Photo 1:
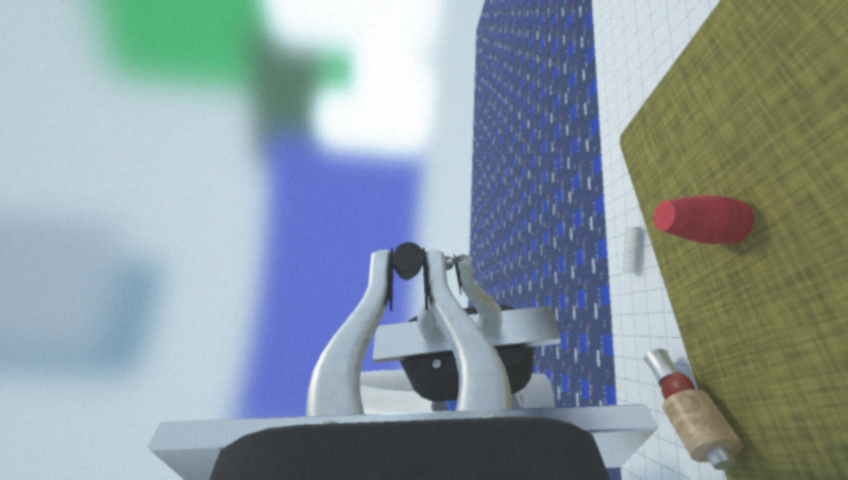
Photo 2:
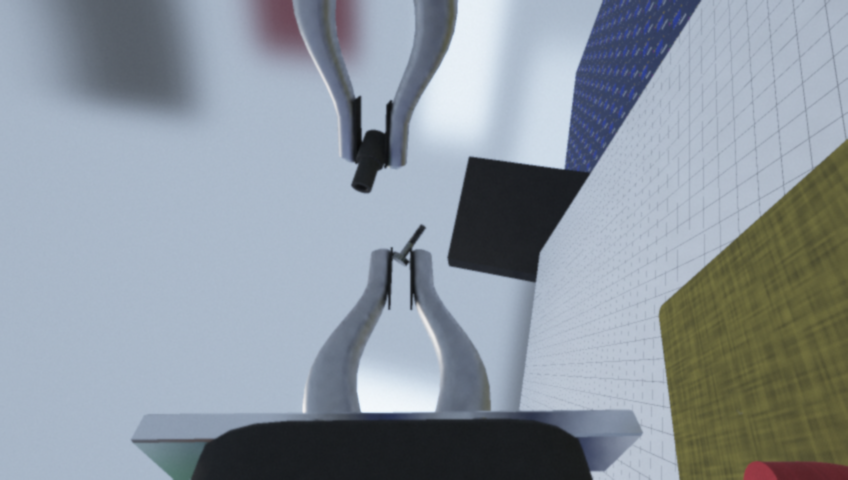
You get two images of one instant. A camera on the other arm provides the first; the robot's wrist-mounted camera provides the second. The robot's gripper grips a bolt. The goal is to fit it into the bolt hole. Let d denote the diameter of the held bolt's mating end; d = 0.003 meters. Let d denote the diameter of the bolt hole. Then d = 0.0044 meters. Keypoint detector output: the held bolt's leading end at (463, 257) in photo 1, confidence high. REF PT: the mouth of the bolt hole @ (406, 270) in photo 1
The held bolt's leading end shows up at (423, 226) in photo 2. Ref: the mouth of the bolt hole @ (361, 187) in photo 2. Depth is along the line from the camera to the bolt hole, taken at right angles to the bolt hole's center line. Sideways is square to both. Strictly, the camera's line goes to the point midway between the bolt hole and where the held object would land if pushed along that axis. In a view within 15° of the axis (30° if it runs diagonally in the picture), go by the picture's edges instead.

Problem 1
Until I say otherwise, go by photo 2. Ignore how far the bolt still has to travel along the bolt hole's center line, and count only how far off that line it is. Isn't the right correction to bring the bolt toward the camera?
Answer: Yes

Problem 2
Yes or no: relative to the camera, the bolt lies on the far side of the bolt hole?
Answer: Yes
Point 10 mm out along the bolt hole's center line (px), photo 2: (353, 210)
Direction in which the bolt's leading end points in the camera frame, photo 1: [0.43, -0.23, -0.87]

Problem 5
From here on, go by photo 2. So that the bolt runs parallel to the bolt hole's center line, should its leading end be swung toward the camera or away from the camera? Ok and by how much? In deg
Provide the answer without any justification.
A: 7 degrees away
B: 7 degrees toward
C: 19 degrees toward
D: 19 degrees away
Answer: A

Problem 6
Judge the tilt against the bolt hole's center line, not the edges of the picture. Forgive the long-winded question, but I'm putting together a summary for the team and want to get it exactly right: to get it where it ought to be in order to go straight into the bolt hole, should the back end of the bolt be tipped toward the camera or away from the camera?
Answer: Toward
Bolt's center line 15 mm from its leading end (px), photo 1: (447, 262)

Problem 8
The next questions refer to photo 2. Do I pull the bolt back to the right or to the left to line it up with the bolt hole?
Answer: left

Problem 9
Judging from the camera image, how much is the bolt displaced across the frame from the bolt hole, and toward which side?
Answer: 27 mm toward the right
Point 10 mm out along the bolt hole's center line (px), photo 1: (405, 275)
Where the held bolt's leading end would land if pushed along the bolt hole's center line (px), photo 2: (427, 210)
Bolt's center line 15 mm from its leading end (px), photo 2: (401, 256)
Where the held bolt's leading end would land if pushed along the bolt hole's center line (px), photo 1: (467, 252)

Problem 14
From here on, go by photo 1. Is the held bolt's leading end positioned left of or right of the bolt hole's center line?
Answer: Right

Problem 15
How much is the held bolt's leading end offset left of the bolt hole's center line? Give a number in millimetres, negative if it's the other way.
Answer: -20

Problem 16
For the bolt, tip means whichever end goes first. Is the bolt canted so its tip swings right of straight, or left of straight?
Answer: Right
